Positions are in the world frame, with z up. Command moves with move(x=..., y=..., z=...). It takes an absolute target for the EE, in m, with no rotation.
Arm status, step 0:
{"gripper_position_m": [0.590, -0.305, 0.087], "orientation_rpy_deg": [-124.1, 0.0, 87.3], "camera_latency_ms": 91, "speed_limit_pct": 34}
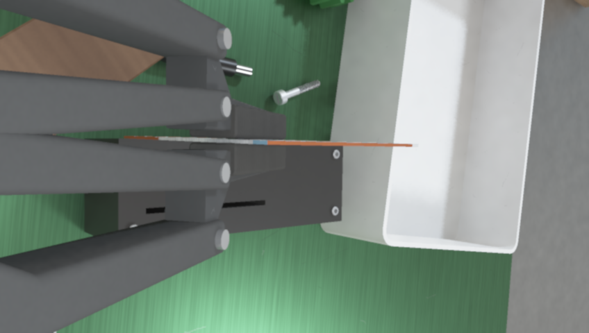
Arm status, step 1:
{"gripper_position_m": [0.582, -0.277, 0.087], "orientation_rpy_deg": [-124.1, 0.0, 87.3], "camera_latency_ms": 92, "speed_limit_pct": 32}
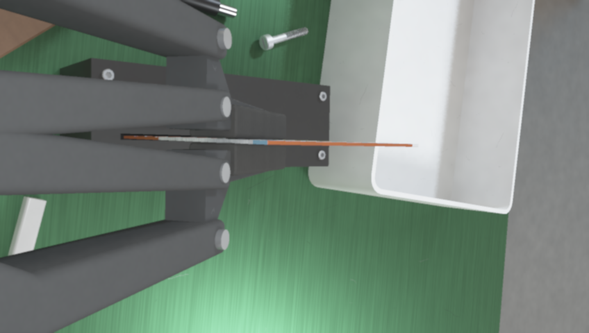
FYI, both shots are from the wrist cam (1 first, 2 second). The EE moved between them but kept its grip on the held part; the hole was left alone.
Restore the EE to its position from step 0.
move(x=0.590, y=-0.305, z=0.087)
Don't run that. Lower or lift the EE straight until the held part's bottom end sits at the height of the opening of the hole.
move(x=0.582, y=-0.277, z=0.082)
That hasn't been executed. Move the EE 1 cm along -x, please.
move(x=0.572, y=-0.277, z=0.087)
